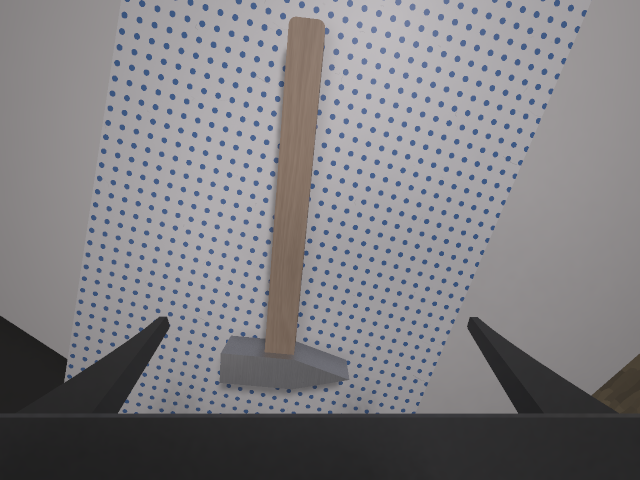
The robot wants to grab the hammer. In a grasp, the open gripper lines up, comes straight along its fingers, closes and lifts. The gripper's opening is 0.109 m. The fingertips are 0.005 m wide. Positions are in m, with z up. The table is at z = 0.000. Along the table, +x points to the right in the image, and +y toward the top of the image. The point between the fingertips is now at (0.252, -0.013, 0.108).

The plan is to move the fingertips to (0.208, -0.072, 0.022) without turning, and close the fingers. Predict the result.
The fingers miss it, and close on air.
